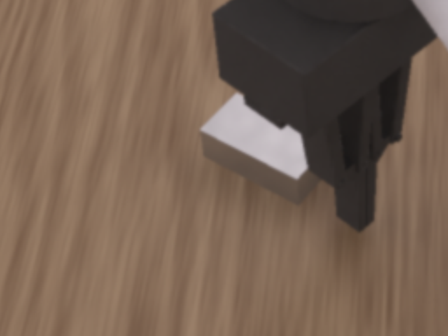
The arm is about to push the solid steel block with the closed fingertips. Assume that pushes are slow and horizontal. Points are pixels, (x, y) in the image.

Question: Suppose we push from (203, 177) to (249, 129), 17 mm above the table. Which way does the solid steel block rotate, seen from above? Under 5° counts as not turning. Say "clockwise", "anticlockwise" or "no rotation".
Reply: clockwise
